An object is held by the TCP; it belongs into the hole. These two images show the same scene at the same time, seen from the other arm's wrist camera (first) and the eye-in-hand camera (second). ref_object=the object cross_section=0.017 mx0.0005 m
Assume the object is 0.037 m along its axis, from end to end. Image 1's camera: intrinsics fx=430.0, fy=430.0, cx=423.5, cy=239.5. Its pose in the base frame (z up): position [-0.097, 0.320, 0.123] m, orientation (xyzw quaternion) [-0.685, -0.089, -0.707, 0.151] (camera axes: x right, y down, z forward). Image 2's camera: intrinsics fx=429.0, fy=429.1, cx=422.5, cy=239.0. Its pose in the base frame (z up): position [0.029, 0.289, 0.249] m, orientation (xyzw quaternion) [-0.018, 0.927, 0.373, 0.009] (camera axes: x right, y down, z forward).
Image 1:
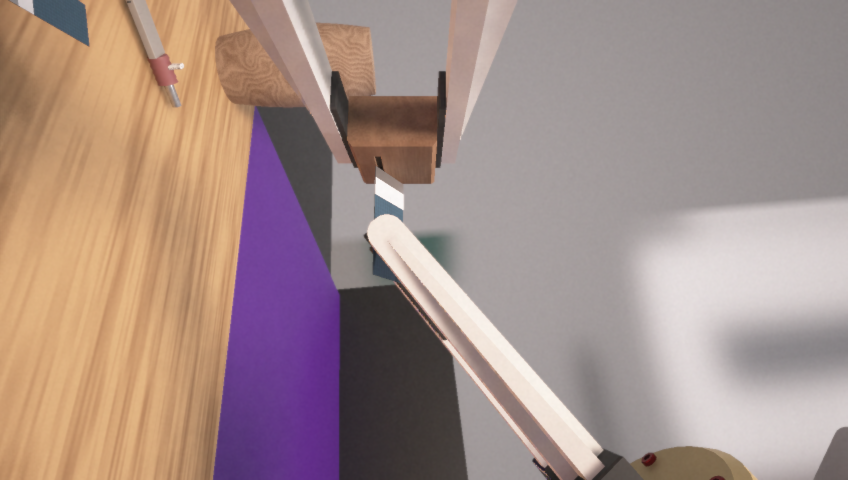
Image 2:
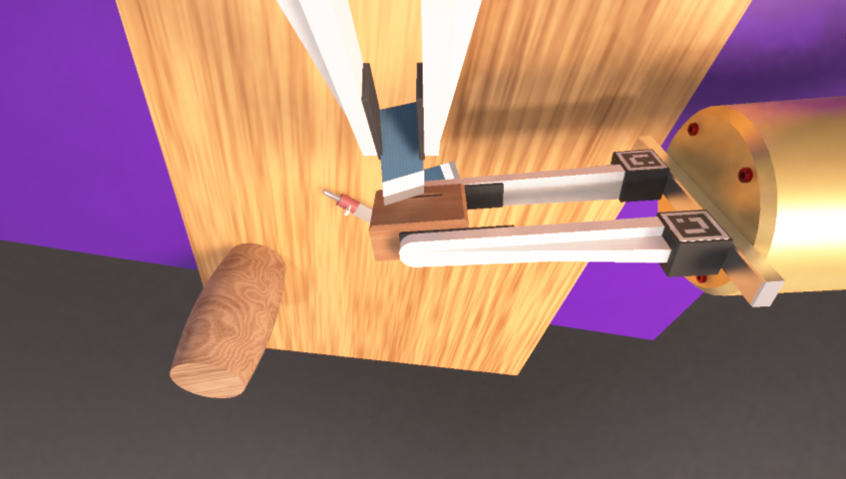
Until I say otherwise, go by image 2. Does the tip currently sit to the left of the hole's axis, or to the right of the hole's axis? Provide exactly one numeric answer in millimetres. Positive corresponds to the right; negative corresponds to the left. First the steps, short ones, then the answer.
Tip at [404, 199], hole at [417, 196]
Gap along the axis ≈ 0.9 mm
Pushed straight in, it lands at [404, 201]
Its miss has a component of 13.8 px to the left
Scale that way ≈ 2.59 px/mm
Offset = 13.8 / 2.59 = 5.3 mm
Final answer: -5.3
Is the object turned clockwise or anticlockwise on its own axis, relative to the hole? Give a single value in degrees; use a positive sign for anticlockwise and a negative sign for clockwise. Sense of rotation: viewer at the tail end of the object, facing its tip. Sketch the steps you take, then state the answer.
Across its tip, its midline runs from [384, 205] to [423, 193]
Matched to the hole, that would run from [382, 199] to [425, 199]
So it's rolled about 30° anticlockwise
Final answer: 30
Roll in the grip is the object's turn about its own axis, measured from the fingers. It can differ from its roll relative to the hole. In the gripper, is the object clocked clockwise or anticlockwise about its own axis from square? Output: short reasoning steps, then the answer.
Across its tip, its midline runs from [384, 205] to [423, 193]
Square in the fingers, that would run from [382, 199] to [425, 199]
So it's rolled about 30° anticlockwise
Final answer: Anticlockwise
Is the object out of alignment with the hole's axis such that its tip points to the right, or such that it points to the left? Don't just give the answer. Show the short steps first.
Tip at [404, 199]
30 mm back along its center line: [401, 125]
If it were straight, that would be at [393, 125]
The difference has a component of 7.6 px to the right
At about 2.95 px/mm, that's 7.6 / 2.95 = 2.6 mm
Its tail end leans asin(2.6 / 30) = 5° that way, so its tip points to the left
Final answer: Left
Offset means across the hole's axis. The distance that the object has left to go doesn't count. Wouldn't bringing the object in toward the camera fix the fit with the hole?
No
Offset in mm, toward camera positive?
2.3 mm
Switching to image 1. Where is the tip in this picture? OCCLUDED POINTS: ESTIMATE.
[389, 175]
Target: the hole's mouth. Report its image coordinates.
[380, 167]
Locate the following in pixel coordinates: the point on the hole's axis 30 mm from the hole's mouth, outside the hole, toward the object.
[378, 254]
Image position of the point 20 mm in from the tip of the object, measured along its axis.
[389, 229]
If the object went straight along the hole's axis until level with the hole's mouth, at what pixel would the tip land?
[390, 173]
